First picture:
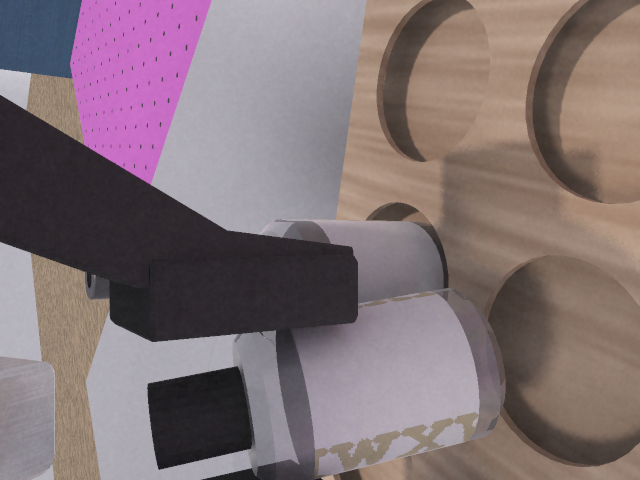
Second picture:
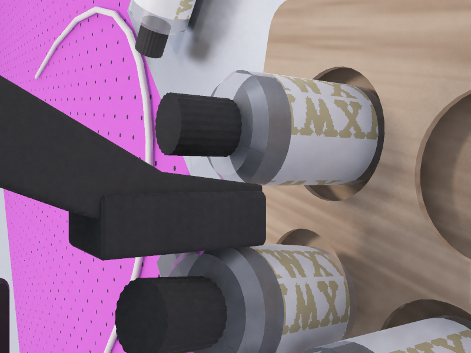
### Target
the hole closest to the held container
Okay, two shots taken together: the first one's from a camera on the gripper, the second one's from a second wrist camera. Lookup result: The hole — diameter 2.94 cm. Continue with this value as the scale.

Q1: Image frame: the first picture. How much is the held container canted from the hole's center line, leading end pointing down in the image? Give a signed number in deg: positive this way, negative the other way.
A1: -3
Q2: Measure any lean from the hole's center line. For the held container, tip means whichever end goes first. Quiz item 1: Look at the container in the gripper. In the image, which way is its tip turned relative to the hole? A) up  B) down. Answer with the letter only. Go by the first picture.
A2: A
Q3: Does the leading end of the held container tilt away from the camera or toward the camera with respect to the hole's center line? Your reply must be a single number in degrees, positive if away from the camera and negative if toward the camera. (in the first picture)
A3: -20
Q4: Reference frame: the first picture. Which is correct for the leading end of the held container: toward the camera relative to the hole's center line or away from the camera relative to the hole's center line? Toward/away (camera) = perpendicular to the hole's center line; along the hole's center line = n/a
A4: away
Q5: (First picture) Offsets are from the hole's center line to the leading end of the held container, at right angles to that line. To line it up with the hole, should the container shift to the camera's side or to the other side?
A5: the camera's side
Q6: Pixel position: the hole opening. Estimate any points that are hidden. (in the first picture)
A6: (557, 358)
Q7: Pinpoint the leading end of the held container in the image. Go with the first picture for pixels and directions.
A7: (472, 358)
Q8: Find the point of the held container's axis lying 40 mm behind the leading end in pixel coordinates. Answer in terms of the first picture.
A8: (204, 415)
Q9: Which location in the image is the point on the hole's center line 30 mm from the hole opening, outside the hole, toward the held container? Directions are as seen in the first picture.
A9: (392, 386)
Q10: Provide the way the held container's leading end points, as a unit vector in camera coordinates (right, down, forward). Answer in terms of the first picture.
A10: [0.96, -0.14, 0.25]
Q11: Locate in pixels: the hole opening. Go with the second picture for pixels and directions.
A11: (304, 290)
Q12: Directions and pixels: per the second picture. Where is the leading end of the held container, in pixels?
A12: (312, 299)
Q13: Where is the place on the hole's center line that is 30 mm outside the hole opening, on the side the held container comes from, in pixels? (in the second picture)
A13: (190, 310)
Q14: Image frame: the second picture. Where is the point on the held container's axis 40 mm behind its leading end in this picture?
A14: (175, 314)
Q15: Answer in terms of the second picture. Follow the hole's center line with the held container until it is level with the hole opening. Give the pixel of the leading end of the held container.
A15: (334, 295)
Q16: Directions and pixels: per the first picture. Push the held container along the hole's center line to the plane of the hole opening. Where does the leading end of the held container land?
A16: (501, 354)
